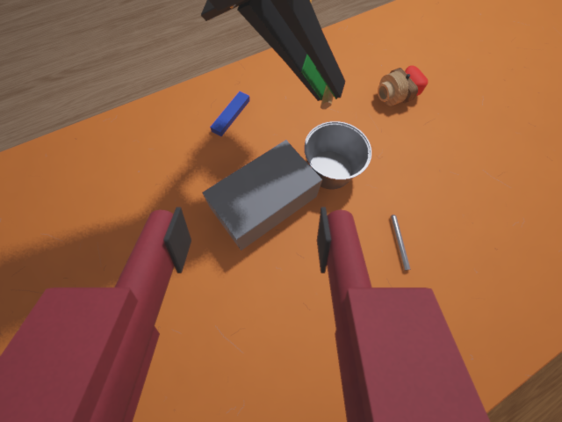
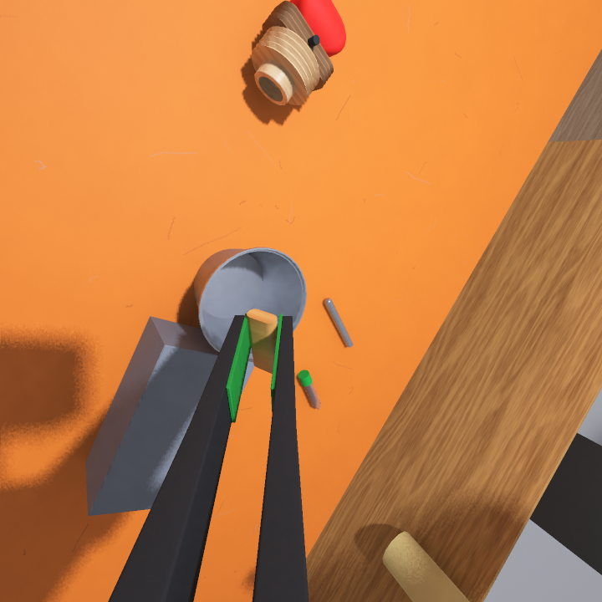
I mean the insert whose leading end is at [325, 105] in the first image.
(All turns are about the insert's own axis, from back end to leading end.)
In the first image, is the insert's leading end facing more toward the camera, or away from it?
toward

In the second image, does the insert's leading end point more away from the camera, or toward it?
away

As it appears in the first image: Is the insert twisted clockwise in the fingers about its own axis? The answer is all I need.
no

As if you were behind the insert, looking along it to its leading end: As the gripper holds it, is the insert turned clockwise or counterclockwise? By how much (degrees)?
clockwise, 29°

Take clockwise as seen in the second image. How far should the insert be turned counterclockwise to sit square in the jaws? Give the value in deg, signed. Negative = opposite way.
29
